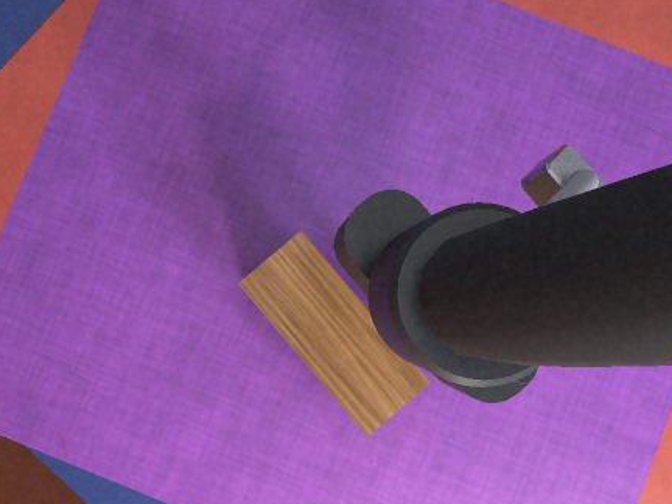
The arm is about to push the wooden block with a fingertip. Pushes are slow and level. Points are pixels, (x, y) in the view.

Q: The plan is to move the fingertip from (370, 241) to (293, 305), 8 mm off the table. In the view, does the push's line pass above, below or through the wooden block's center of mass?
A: Above it

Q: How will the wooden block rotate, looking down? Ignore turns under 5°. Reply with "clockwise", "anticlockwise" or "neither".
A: anticlockwise
